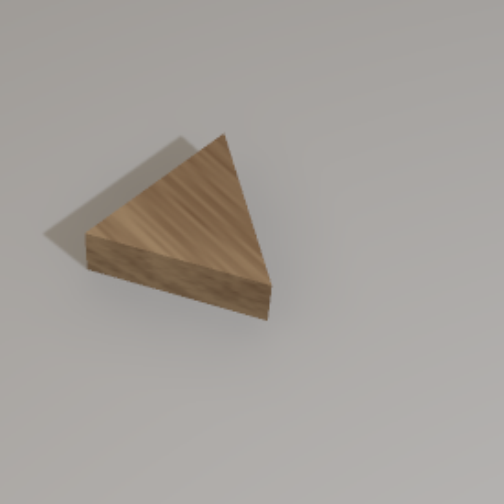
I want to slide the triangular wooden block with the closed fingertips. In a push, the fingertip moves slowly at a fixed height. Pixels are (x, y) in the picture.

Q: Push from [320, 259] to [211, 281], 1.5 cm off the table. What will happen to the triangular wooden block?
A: It slides, and turns clockwise by about 45° (seen from above).

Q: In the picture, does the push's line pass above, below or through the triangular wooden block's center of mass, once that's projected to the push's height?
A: Below it

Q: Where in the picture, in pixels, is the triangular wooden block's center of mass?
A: [192, 234]
